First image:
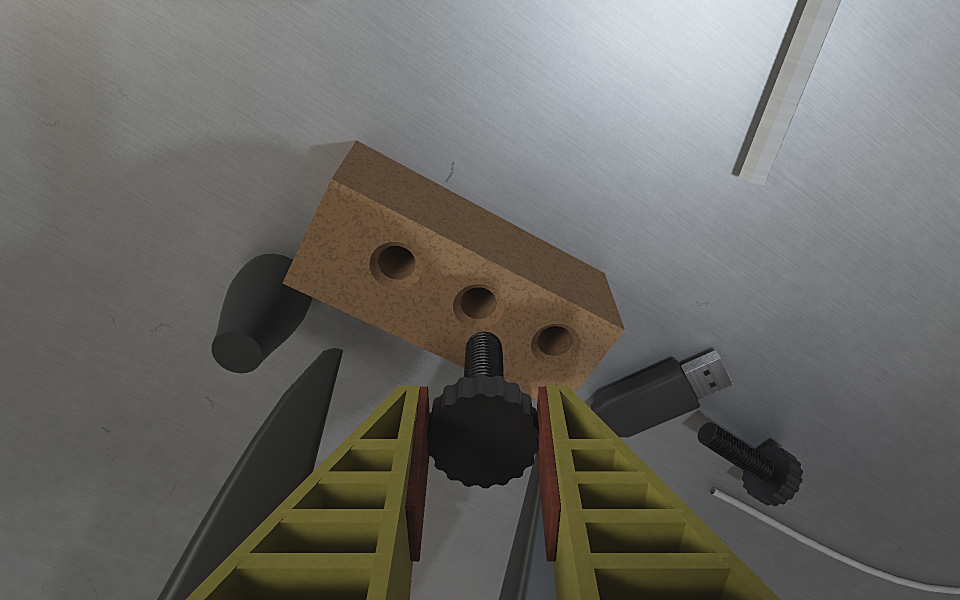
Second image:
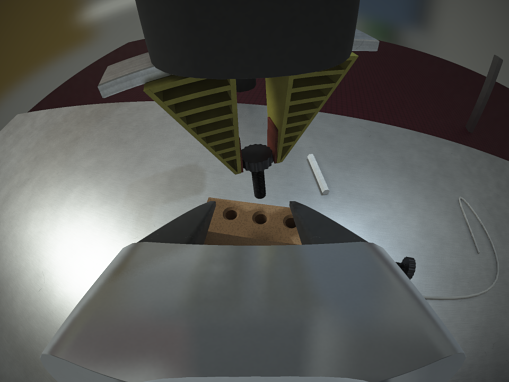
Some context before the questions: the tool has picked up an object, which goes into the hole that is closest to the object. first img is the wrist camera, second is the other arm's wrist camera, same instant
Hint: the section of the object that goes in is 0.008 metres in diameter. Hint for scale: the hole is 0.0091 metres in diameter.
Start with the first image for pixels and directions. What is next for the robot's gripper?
Swing the object's tail end 6° to the far side, pivoting on its tip. Move the object 1.4 mm left and 2.8 mm to the far side. Then slide it straight in.
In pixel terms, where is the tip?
(484, 347)
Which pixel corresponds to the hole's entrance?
(478, 306)
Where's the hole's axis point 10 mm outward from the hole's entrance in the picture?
(478, 328)
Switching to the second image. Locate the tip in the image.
(260, 195)
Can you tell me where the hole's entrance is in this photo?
(260, 217)
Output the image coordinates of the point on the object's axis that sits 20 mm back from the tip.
(257, 172)
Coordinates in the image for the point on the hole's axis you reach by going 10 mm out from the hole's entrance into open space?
(260, 209)
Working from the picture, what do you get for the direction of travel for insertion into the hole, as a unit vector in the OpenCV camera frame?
[0.07, 0.65, 0.76]
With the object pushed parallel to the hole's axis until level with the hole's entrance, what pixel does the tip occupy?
(261, 214)
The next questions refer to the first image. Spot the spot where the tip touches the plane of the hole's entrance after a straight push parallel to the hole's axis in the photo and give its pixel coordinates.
(484, 296)
